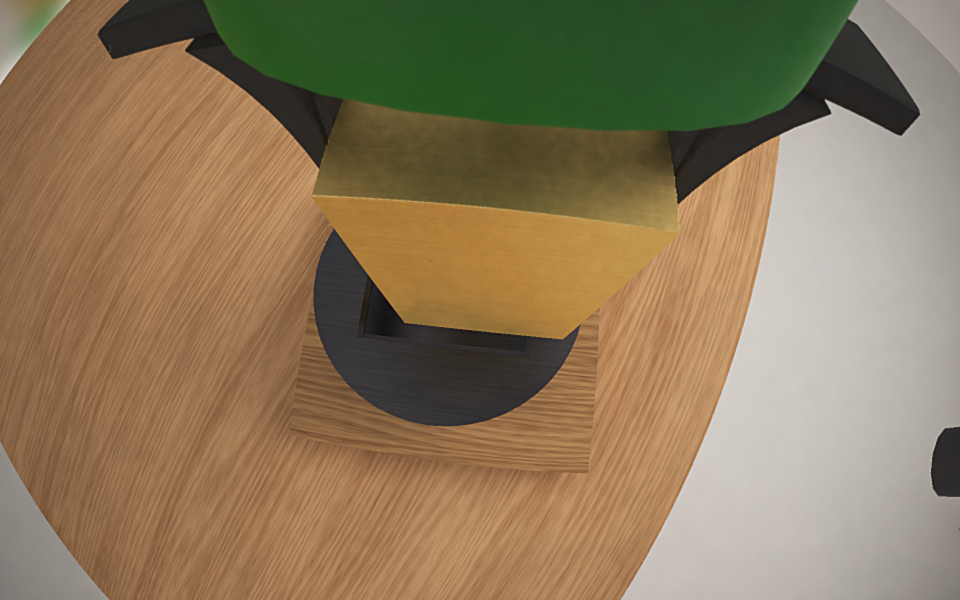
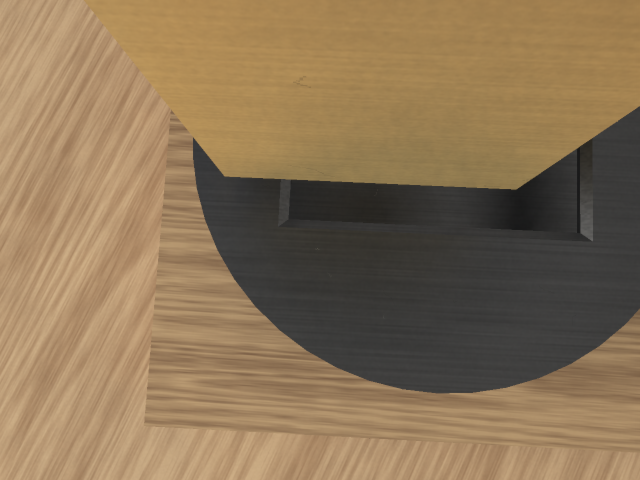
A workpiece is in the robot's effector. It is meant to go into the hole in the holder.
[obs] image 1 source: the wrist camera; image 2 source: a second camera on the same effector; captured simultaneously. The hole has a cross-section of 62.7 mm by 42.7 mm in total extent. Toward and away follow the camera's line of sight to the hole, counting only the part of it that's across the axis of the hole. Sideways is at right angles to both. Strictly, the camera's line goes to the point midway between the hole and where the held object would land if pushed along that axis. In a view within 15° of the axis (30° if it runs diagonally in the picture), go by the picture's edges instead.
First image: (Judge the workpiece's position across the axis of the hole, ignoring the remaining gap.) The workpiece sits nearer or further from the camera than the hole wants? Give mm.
Nearer, 3.5 mm.
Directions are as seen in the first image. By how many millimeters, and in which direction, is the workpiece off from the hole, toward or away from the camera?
3.5 mm toward the camera
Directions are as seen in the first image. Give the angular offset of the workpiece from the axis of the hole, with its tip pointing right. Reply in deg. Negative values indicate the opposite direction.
0
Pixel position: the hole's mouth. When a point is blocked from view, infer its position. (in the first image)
[449, 288]
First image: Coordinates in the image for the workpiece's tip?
[488, 283]
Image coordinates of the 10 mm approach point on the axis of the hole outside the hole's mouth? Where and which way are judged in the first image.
[447, 280]
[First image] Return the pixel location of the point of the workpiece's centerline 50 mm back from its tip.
[494, 221]
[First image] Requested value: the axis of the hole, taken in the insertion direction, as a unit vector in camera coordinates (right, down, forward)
[0.00, 0.28, 0.96]
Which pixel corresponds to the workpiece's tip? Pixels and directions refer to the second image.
[373, 94]
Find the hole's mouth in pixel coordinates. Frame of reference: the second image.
[437, 127]
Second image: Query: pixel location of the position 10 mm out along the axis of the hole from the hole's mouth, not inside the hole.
[446, 111]
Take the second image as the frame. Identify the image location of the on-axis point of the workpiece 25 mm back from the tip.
[384, 31]
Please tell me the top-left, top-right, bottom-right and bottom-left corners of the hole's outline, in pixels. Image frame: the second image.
[299, 28], [582, 40], [583, 231], [287, 218]
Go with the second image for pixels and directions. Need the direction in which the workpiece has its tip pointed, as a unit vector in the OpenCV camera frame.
[0.01, 0.12, 0.99]
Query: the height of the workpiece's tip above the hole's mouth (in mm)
15.1 mm
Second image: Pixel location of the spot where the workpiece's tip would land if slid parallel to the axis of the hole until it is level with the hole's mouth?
[368, 120]
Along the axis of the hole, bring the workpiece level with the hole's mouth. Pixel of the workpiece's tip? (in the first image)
[487, 294]
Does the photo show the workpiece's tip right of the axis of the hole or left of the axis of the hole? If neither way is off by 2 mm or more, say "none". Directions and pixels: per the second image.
left
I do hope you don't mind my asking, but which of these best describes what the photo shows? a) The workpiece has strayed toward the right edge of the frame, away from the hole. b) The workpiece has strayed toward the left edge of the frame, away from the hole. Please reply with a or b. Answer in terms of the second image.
b
